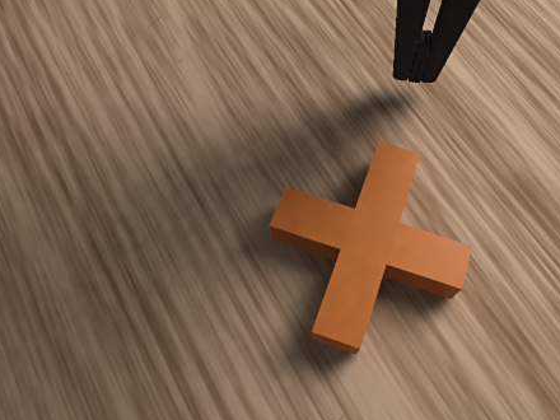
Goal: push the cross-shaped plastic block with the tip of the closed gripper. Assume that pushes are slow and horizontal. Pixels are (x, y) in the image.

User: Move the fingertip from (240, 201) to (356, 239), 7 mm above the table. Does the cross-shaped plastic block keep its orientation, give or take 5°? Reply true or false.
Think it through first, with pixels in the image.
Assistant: In the image, it goes mostly right.
The center of mass is at (368, 242).
The push's line passes through the center of mass.
Pushing right, through the center of mass, slides it with almost no turn.
Answer: true
